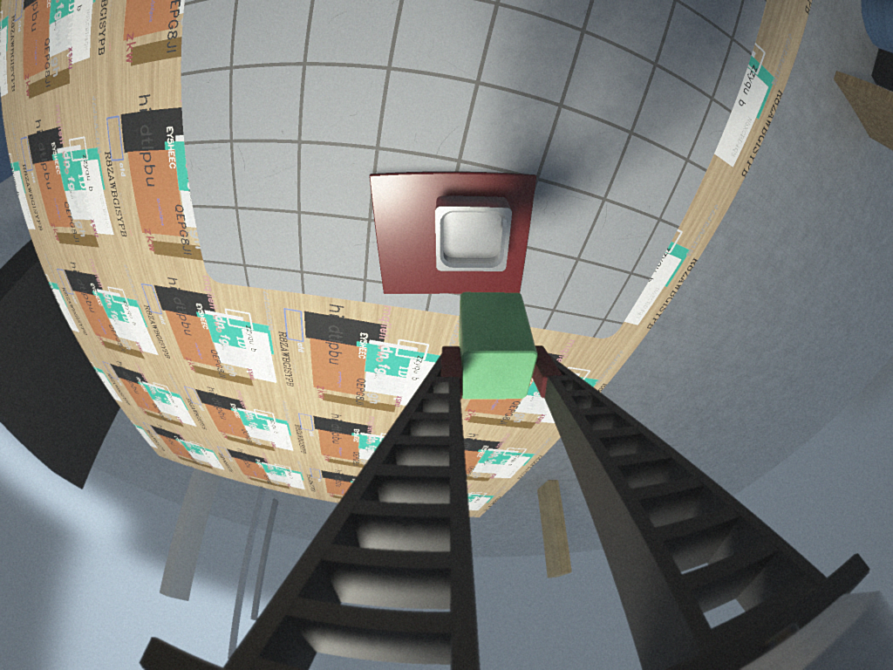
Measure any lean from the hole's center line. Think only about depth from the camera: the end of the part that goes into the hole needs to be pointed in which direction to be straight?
Toward the camera
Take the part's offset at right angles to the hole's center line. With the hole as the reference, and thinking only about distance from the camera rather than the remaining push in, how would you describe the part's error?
Further from the camera than the target
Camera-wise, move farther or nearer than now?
Nearer
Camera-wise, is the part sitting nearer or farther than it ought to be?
farther
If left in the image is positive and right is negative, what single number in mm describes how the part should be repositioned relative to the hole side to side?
+3.2 mm
